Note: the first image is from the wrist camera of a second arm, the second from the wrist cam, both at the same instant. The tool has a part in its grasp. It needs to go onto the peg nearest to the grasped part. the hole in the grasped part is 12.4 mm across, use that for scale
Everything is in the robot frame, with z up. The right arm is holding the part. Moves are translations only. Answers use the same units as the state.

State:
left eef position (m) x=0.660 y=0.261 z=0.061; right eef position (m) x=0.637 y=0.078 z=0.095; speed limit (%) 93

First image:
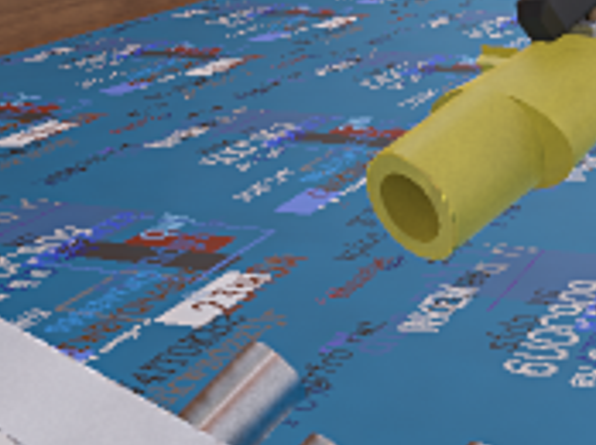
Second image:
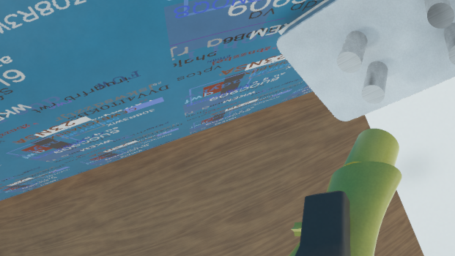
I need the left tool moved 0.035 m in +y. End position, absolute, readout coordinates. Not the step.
x=0.660 y=0.296 z=0.061
